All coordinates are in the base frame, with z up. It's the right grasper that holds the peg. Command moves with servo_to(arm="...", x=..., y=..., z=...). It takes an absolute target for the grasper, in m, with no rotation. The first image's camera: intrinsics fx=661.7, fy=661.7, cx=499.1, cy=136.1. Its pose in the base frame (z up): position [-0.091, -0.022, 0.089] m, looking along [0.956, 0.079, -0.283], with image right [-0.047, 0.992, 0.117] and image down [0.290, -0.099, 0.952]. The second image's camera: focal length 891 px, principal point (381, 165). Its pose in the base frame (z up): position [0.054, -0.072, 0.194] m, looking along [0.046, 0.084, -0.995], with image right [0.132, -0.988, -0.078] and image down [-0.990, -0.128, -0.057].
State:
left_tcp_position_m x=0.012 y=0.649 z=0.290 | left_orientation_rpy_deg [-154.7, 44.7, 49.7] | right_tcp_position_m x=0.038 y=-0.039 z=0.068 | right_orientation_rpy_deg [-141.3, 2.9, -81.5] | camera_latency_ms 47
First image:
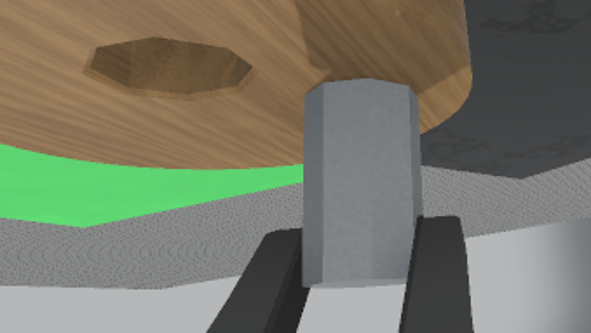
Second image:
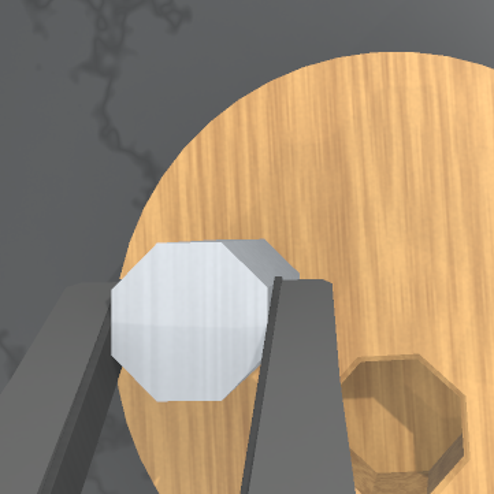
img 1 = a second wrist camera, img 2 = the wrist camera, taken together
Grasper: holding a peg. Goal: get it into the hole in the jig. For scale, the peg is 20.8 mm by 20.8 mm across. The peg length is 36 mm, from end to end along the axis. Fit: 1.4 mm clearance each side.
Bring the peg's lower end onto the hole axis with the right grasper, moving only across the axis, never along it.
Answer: servo_to(arm="right", x=0.020, y=-0.068, z=0.068)
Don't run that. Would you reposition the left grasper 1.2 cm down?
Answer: servo_to(arm="left", x=0.012, y=0.649, z=0.278)
